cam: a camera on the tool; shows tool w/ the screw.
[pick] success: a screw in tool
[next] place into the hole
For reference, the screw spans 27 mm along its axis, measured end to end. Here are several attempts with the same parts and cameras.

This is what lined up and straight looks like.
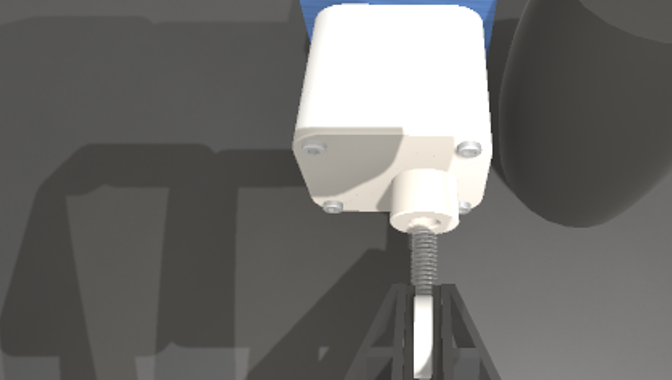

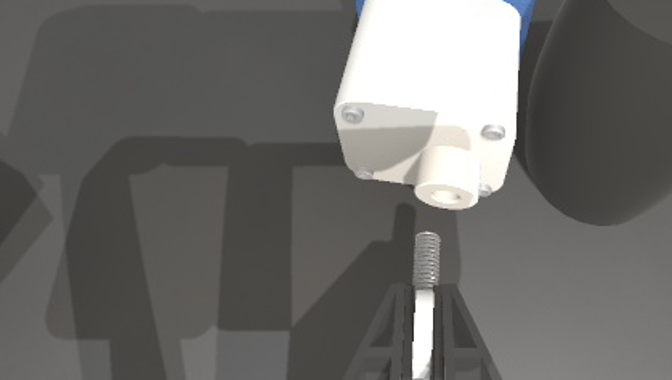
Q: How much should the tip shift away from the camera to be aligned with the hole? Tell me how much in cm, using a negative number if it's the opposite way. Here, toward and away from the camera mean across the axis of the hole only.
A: +0.35
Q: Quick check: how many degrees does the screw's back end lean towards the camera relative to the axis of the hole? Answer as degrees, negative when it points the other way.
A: +9
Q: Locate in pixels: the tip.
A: (427, 237)
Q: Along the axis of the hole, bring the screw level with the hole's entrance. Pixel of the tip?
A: (434, 189)

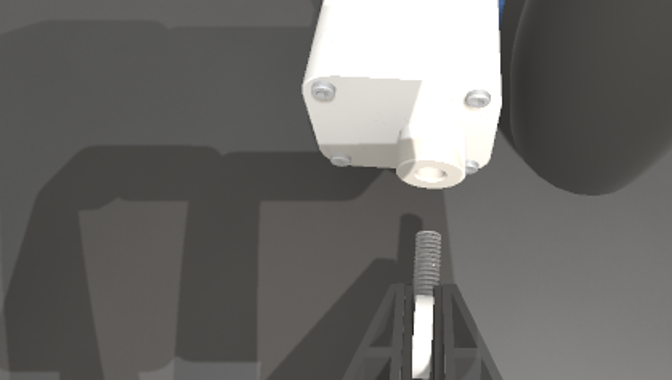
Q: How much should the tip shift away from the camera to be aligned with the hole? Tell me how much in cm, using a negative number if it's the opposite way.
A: -0.83
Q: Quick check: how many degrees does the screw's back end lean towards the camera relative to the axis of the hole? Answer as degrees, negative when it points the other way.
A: 0
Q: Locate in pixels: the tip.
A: (428, 234)
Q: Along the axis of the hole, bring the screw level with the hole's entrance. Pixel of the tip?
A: (431, 189)

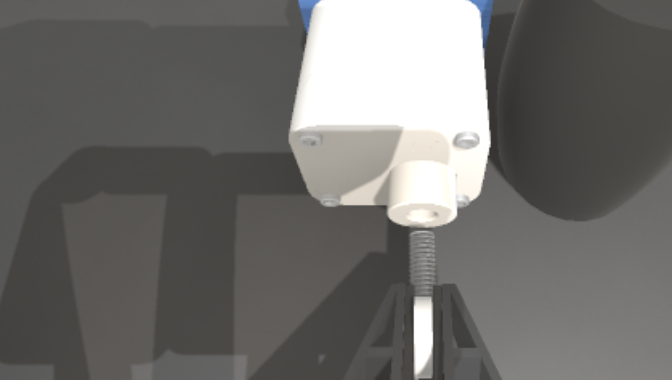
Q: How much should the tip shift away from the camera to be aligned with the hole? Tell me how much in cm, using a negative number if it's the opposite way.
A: -0.19
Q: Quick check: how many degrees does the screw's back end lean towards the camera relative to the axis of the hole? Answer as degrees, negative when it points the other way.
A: -2
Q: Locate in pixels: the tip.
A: (422, 234)
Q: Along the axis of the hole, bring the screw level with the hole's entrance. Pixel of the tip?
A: (422, 218)

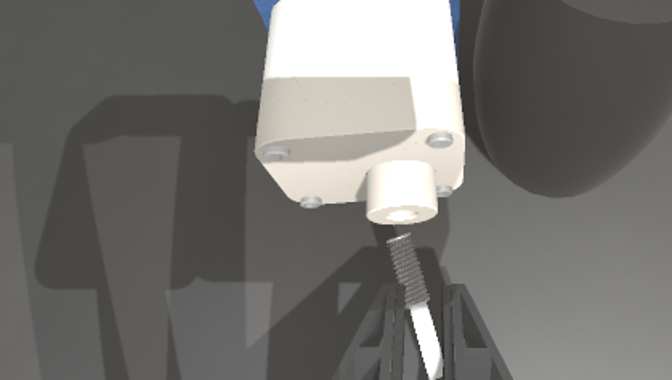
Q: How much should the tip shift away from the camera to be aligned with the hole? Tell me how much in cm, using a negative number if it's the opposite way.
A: -0.06
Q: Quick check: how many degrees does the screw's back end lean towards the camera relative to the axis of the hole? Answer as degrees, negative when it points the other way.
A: -16
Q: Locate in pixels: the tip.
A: (398, 236)
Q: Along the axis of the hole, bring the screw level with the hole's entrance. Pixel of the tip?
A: (397, 216)

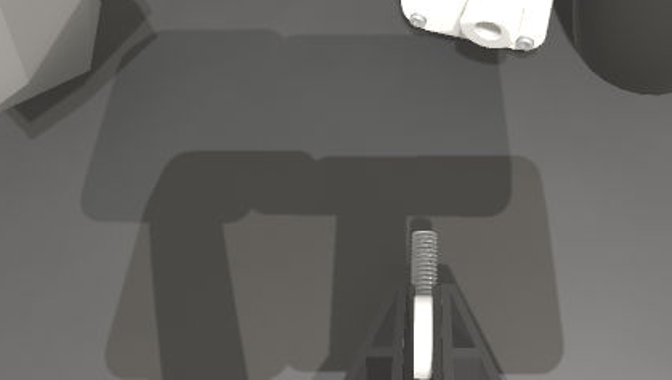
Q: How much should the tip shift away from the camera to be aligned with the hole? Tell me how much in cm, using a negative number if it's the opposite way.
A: -1.24
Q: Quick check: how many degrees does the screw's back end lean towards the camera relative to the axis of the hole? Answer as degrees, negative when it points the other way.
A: +3
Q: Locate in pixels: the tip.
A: (424, 234)
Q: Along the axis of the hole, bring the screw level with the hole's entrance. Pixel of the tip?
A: (479, 54)
